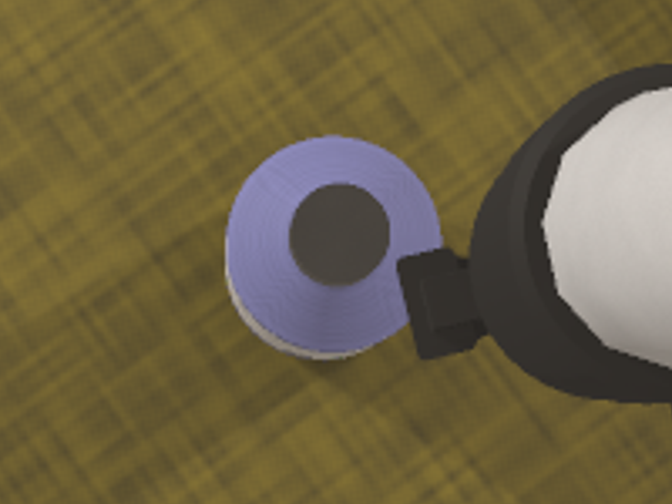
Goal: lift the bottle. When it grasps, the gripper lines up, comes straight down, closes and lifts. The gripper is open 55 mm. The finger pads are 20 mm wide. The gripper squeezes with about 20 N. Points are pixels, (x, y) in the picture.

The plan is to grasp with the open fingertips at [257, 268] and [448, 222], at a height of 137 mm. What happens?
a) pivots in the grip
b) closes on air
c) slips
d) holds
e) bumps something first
d
